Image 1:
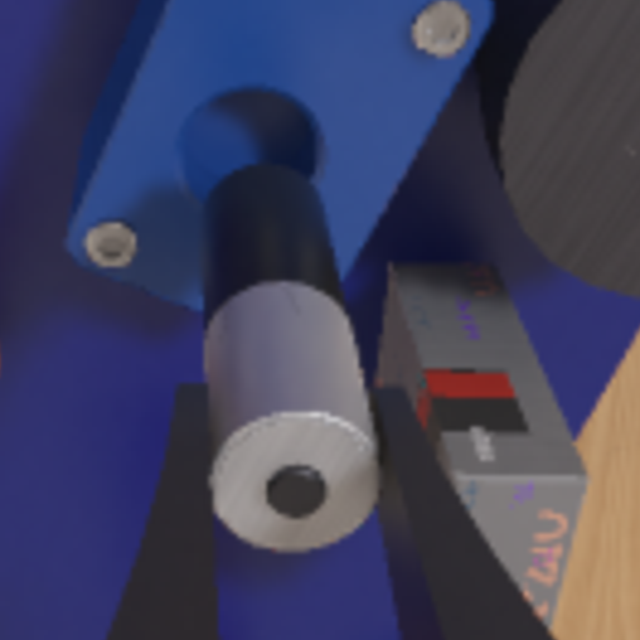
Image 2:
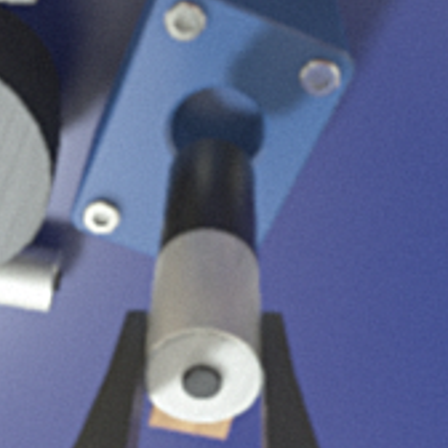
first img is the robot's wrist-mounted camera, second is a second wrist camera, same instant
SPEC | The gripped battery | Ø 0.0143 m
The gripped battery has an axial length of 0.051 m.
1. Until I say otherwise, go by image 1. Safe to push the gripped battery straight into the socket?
Yes. It's lined up and straight, so push it straight in.
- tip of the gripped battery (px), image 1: (262, 220)
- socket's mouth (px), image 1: (249, 159)
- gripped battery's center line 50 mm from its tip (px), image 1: (295, 486)
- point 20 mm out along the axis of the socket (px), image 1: (258, 230)
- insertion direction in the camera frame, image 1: [0.01, -0.56, 0.83]
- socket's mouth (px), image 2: (217, 133)
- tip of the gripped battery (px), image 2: (211, 176)
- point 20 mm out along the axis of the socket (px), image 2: (215, 189)
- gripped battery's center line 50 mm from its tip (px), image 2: (202, 378)
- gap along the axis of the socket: 17 mm
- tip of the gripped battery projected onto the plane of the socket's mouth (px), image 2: (213, 131)
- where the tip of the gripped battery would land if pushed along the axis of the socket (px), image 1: (255, 162)
